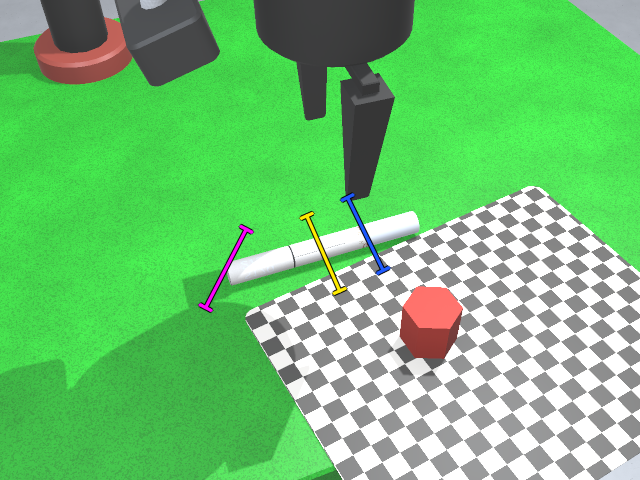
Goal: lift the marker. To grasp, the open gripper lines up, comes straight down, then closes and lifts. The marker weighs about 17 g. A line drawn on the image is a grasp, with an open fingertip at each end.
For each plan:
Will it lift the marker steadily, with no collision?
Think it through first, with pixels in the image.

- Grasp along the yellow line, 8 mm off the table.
Open fingertips: (306, 215) and (339, 290)
Way in: clear.
The fingers overlap it by 8 mm from their tips.
Width at the pads: 15 mm
Once gripped, the pads press on it about 5° from head-on.
Weight: about 17 g
Center of mass: (324, 247), 3 mm horizontally from the middle of where it's gripped
The pads can hold that.
Answer: Yes
